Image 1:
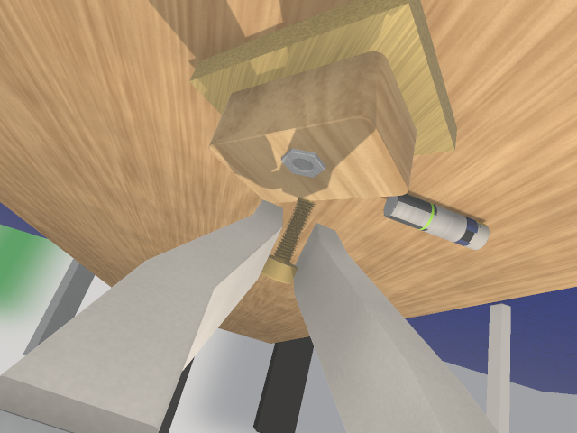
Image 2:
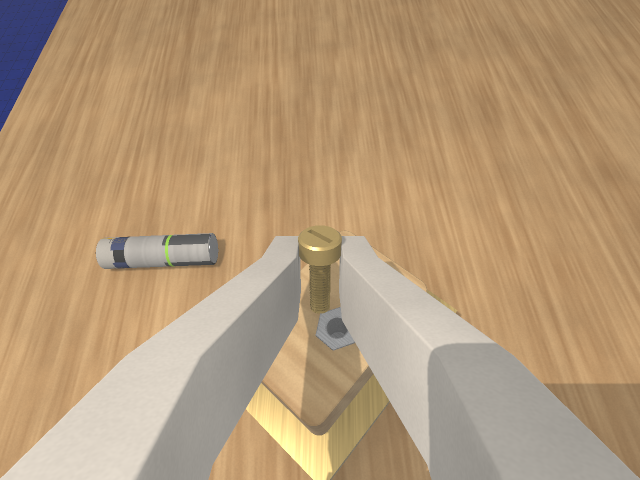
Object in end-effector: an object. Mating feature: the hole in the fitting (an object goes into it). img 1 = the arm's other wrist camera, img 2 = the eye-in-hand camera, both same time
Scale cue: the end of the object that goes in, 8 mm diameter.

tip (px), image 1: (306, 200)
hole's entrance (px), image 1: (302, 165)
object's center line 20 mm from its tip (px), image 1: (287, 245)
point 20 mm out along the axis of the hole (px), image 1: (290, 208)
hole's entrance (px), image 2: (337, 327)
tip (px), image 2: (320, 307)
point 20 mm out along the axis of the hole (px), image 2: (335, 308)
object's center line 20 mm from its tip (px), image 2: (320, 267)
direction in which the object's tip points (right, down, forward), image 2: [0.00, 0.82, 0.57]
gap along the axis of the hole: 12.0 mm
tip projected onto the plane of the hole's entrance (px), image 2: (321, 318)
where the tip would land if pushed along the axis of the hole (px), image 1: (313, 175)
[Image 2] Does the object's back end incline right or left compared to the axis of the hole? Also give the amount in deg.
6 deg right
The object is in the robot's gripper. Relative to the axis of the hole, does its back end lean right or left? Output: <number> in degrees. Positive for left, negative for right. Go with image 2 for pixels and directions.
-6
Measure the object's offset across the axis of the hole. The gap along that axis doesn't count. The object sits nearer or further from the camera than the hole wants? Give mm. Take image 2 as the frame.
Further, 4.8 mm.
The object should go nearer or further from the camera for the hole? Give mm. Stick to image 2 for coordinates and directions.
Nearer, 4.8 mm.
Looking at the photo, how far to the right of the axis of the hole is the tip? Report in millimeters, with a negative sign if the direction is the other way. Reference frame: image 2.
-5.8
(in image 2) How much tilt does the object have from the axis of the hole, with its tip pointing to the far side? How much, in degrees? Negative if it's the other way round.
-23
